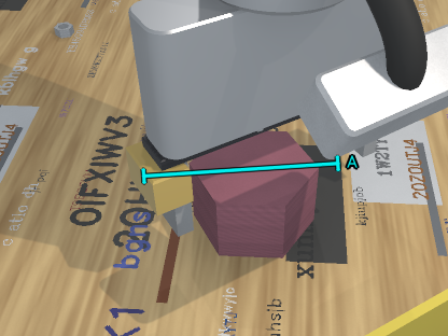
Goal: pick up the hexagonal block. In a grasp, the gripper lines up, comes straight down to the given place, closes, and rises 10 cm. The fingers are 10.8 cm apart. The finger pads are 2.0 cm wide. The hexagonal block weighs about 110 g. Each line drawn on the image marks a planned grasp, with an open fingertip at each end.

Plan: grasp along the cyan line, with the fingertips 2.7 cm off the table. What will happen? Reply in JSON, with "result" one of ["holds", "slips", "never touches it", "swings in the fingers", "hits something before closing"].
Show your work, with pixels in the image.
Open fingertips: (143, 176) and (337, 163)
Way in: clear.
The fingers overlap it by 1.3 cm from their tips.
Width at the pads: 6.4 cm
Once gripped, the pads press on it about 10° from head-on.
Weight: about 110 g
Center of mass: (253, 192), 1.1 cm horizontally from the middle of where it's gripped
The pads can hold that.
Answer: {"result": "holds"}
